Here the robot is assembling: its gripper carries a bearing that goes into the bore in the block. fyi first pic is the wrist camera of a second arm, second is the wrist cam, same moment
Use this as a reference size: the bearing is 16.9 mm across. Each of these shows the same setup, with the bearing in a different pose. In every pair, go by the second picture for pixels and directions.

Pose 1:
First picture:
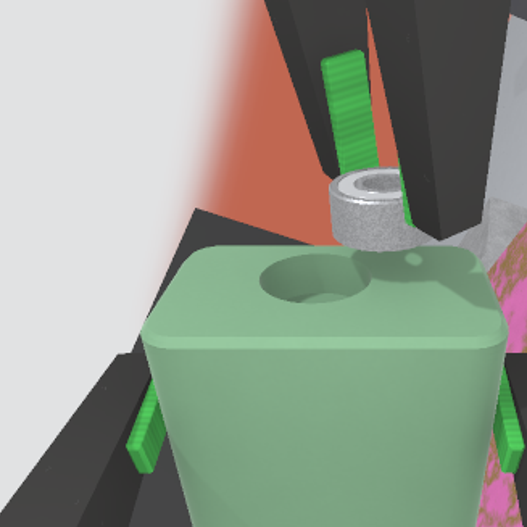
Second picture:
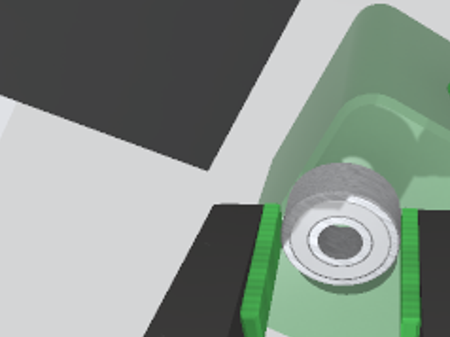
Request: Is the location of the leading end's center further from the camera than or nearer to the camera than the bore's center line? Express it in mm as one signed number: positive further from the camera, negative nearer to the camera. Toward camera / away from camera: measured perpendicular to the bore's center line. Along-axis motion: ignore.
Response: -12.4
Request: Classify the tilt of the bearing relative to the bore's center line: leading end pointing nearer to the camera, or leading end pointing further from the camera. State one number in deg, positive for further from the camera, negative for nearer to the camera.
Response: -3
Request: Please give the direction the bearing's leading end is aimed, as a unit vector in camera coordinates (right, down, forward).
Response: [0.03, -0.59, 0.81]

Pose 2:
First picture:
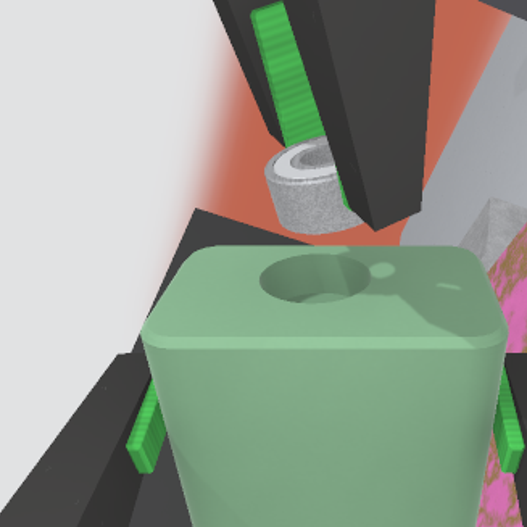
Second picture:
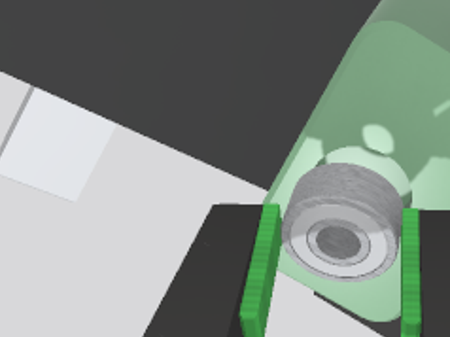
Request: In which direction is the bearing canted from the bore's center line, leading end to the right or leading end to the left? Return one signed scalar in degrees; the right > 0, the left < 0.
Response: -5
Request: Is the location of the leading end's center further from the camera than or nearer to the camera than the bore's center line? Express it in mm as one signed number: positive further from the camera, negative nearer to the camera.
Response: -3.4
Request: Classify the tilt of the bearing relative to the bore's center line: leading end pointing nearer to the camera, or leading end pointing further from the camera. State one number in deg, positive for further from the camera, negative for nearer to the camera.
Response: -11
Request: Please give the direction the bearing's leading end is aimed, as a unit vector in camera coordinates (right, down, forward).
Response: [0.14, -0.66, 0.74]

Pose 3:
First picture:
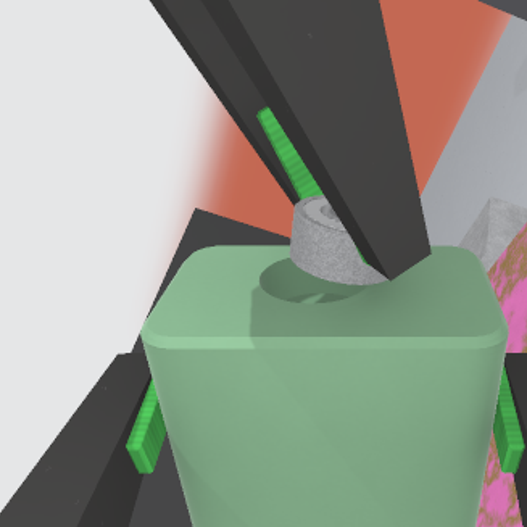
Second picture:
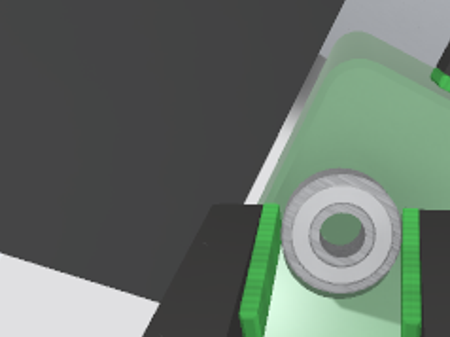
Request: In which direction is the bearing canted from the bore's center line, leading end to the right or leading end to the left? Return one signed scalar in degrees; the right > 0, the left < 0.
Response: -3
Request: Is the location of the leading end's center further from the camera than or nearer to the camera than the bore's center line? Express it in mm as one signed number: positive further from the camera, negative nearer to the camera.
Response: -4.7
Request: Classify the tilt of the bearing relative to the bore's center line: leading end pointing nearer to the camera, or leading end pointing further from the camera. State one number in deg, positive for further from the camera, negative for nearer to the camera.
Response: 10
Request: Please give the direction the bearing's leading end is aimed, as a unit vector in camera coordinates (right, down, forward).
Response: [-0.09, -0.18, 0.98]
